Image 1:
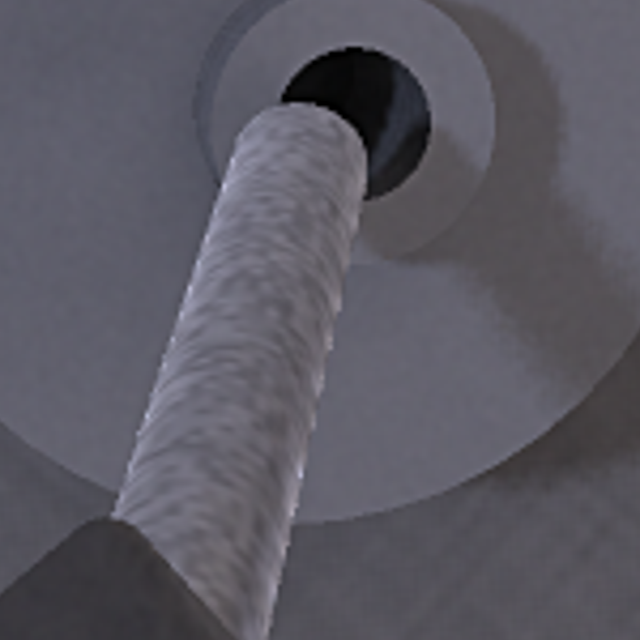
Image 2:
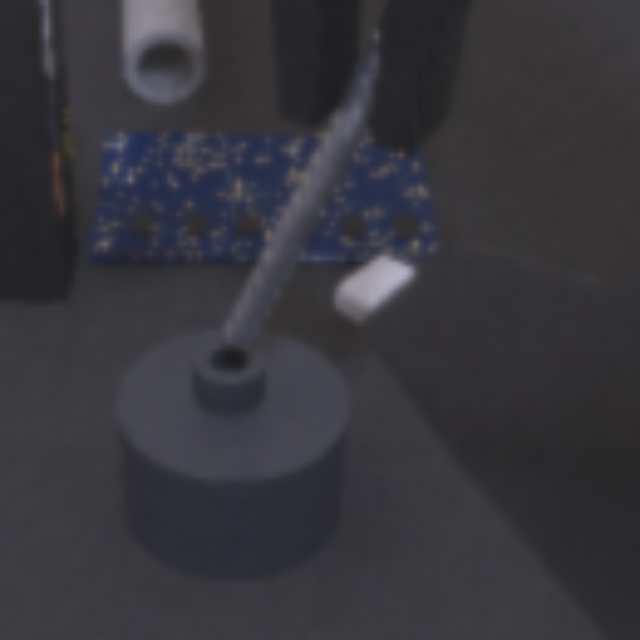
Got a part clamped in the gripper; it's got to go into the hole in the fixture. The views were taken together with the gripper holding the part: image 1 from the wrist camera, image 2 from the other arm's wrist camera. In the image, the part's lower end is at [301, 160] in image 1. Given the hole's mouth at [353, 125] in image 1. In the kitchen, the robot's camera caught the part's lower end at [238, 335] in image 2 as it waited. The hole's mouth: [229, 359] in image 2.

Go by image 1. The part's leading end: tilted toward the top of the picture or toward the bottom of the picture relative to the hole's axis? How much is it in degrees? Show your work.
Leading end at [301, 160]
30 mm back along its center line: [213, 481]
If it were straight, that would be at [410, 268]
The difference has a component of 223.2 px toward the bottom of the picture
At about 26.33 px/mm, that's 223.2 / 26.33 = 8.5 mm
Its tail end leans asin(8.5 / 30) = 16° that way, so its leading end points toward the top of the picture
Answer: 16° up

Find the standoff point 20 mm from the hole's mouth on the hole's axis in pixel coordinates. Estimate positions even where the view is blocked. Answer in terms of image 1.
[423, 180]

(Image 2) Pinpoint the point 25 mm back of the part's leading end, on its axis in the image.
[286, 245]

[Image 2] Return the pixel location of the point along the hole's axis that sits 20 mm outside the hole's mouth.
[229, 277]

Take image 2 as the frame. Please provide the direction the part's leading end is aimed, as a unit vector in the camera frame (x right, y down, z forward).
[-0.32, 0.68, 0.66]

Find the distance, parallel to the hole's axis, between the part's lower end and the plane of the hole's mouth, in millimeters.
8.8 mm

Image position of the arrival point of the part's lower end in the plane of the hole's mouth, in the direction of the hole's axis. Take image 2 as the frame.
[238, 371]

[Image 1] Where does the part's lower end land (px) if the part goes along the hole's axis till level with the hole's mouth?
[278, 137]

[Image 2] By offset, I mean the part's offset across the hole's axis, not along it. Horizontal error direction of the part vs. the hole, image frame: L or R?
R

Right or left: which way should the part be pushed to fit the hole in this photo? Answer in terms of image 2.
It should be pushed to the left.

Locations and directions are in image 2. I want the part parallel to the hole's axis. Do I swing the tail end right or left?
left
